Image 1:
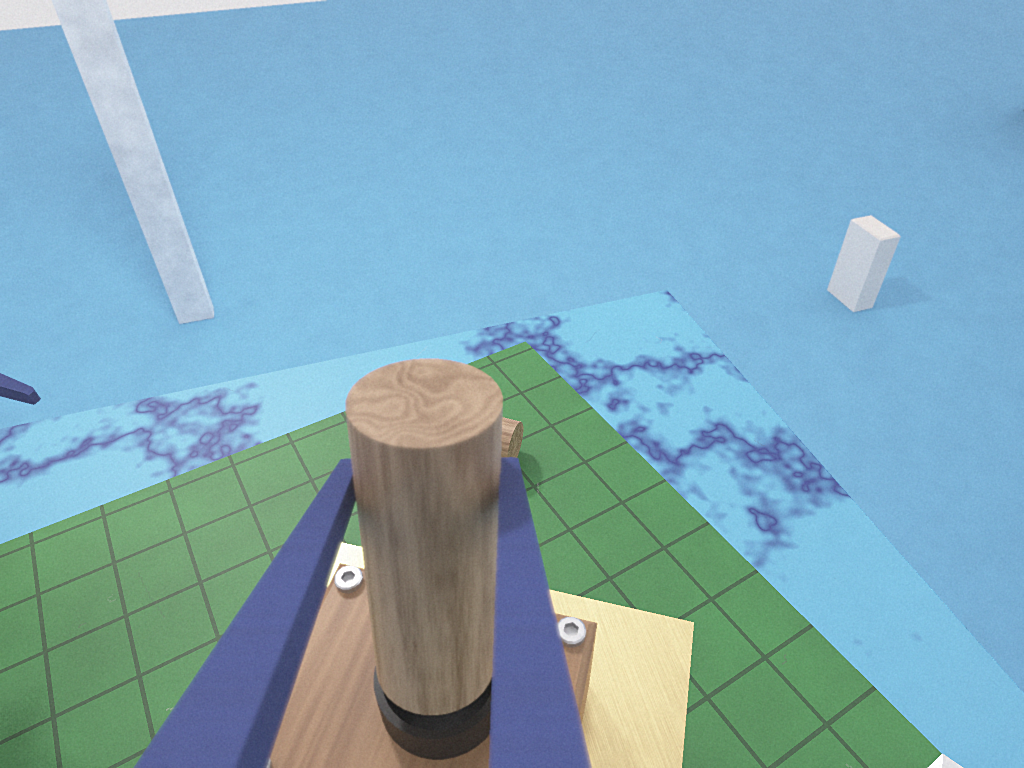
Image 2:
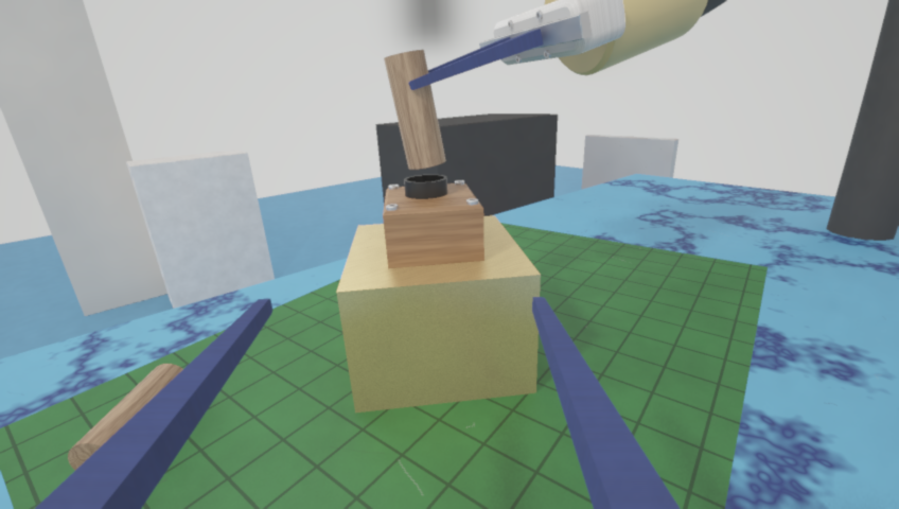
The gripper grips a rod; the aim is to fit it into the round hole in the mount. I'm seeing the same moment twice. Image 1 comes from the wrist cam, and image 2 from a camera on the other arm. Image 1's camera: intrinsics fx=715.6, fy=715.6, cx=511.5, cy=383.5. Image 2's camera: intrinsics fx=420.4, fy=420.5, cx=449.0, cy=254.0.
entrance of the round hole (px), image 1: [438, 671]
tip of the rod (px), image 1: [436, 659]
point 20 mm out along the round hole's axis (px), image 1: [430, 621]
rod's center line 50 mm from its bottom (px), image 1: [427, 467]
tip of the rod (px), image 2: [427, 164]
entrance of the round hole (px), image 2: [425, 178]
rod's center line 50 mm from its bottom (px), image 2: [409, 79]
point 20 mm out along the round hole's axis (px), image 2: [423, 145]
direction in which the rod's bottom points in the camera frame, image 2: [0.19, 0.91, 0.37]
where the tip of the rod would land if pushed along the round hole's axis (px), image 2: [428, 178]
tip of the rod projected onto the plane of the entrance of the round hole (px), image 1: [439, 680]
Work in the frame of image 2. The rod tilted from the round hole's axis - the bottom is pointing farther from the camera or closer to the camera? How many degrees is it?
0°
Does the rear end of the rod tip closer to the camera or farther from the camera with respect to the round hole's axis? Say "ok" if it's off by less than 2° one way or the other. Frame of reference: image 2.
ok
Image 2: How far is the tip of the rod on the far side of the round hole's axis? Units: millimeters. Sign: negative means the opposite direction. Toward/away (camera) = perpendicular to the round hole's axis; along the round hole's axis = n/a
0.7
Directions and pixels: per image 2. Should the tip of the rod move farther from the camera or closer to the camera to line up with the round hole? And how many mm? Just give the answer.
closer, 0.7 mm
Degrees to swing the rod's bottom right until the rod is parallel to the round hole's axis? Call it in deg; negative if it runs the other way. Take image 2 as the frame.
-8
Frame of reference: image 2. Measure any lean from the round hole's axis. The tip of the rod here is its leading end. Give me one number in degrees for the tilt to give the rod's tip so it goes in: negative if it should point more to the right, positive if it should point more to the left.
+8°
